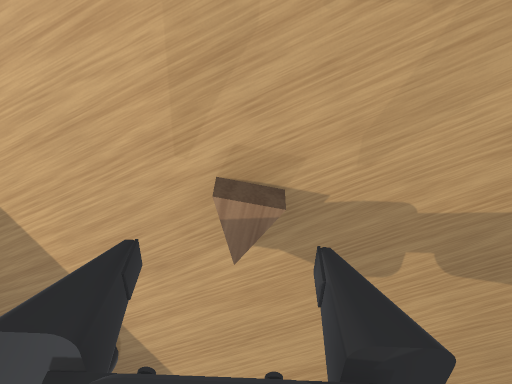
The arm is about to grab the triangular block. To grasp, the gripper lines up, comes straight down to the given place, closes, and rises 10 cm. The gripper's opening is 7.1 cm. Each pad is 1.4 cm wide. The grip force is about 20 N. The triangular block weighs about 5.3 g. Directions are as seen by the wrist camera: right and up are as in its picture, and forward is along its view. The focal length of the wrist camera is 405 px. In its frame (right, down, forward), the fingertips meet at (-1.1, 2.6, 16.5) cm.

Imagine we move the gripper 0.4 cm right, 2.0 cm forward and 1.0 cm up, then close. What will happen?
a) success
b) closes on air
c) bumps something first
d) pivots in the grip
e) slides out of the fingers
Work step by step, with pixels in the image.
Open fingertips: (162, 222) and (317, 228)
Their height above the table: 0.8 cm
Way in: clear.
The fingers overlap it by 0.7 cm from their tips.
Width at the pads: 2.1 cm
Once gripped, the pads press on it about 25° from head-on.
Weight: about 5.3 g
Center of mass: (244, 214), 0.6 cm horizontally from the middle of where it's gripped
The pads can hold that.
Answer: a
